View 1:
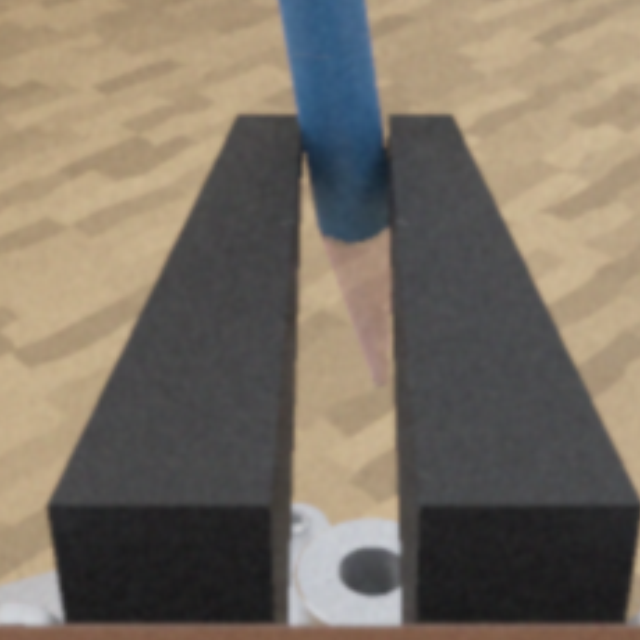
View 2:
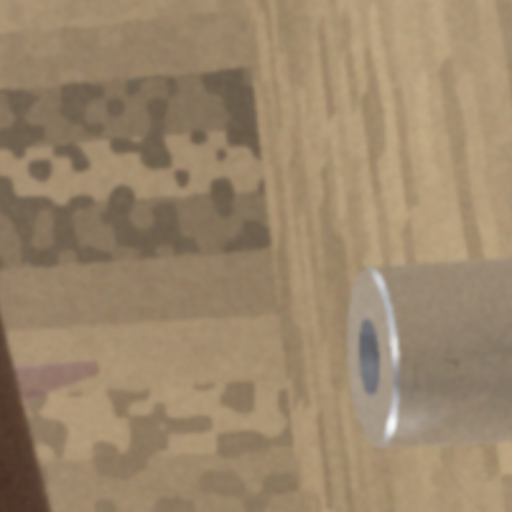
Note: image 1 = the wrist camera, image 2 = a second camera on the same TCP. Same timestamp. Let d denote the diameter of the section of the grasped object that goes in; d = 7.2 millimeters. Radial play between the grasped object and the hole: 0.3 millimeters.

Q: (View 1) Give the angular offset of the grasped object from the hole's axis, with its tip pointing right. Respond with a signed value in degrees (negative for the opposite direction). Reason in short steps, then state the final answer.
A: Tip at [380, 381]
30 mm back along its center line: [343, 140]
If it were straight, that would be at [383, 121]
The difference has a component of 39.4 px left
At about 10.63 px/mm, that's 39.4 / 10.63 = 3.7 mm
Its back end leans asin(3.7 / 30) = 7° that way, so its tip points right
Answer: 7
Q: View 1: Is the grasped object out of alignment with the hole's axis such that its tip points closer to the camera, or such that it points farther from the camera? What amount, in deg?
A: 6° farther
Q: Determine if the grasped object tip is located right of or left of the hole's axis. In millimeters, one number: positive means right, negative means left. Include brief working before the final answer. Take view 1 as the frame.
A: Tip at [380, 381], hole at [372, 570]
Gap along the axis ≈ 25.6 mm
Pushed straight in, it lands at [378, 571]
Its miss has a component of 6.5 px right
Scale that way ≈ 8.99 px/mm
Offset = 6.5 / 8.99 = 0.7 mm
Answer: 0.7
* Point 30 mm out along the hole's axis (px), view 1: [374, 346]
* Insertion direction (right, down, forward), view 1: [0.00, 0.91, 0.42]
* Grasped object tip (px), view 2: [96, 367]
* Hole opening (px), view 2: [368, 357]
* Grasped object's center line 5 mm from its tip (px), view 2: [46, 378]
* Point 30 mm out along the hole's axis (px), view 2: [52, 375]
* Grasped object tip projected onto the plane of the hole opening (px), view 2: [369, 351]
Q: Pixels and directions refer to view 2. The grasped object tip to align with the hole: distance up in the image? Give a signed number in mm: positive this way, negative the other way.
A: -0.6
